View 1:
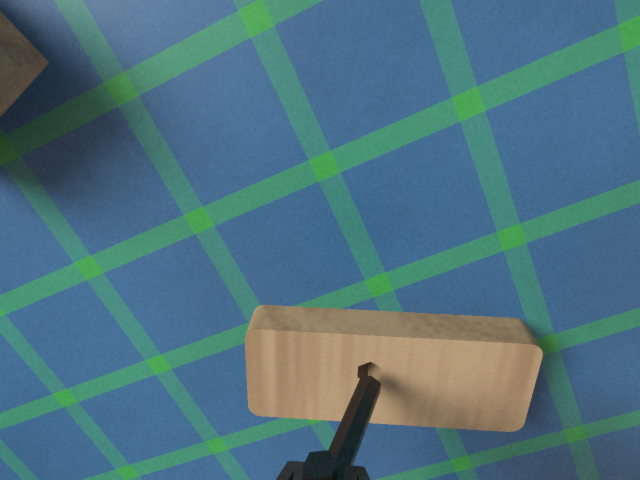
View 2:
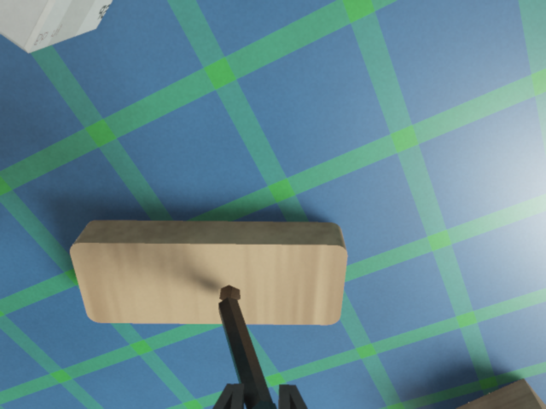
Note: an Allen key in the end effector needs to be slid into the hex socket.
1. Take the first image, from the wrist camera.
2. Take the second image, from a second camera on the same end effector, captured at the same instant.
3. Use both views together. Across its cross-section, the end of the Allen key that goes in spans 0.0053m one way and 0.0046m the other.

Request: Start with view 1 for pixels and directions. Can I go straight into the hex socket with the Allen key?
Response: Not yet. Swing the Allen key's rear end 17 deg right, pivoting on its tip. Then guide it straight in.
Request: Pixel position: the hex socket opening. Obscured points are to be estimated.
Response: (369, 372)
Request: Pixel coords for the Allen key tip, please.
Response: (370, 384)
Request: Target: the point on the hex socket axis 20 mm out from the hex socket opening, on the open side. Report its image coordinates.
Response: (373, 443)
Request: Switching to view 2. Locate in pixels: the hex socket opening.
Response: (229, 294)
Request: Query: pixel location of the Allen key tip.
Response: (227, 304)
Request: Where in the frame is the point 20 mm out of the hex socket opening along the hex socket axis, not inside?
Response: (220, 359)
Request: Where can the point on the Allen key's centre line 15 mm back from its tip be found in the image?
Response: (242, 351)
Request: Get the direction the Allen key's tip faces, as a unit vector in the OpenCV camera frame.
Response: [-0.30, -0.46, 0.83]
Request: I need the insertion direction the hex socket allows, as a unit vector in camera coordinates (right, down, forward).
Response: [0.00, -0.49, 0.87]
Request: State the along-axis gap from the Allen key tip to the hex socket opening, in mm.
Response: 3.7
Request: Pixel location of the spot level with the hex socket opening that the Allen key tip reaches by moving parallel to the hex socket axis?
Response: (229, 294)
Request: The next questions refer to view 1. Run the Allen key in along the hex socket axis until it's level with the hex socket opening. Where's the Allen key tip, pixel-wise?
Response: (369, 372)
